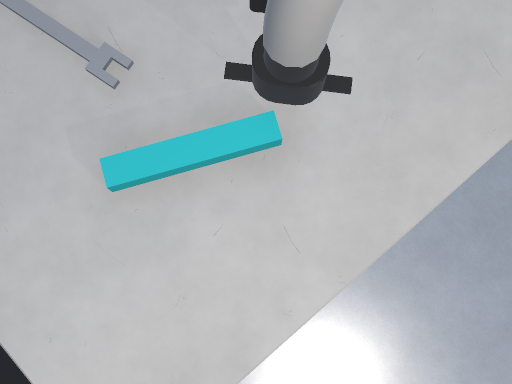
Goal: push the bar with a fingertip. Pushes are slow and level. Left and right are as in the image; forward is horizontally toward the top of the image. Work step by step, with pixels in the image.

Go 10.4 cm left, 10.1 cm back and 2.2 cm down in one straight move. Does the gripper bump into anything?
Path of the gripper's tip: (285, 99) to (181, 202)
Height above the table: 1.0 cm to -1.2 cm
After 1.0 cm, a finger hits the bar at (273, 110).
Answer: Yes.
